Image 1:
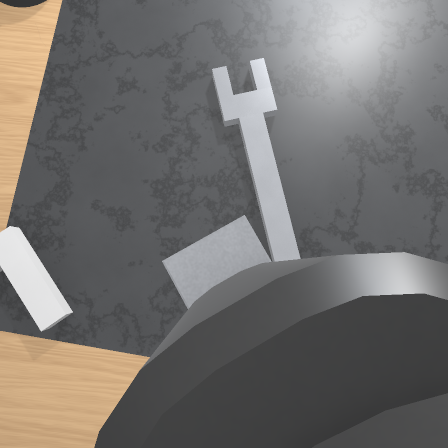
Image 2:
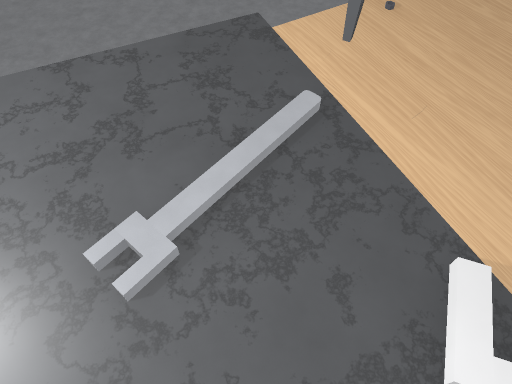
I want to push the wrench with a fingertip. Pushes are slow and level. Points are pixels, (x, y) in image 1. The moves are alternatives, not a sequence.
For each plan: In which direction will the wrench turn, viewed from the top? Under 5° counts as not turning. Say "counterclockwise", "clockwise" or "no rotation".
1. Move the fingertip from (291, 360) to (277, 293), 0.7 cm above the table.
no rotation
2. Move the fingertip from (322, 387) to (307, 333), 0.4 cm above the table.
no rotation
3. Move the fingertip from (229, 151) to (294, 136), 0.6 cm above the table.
clockwise
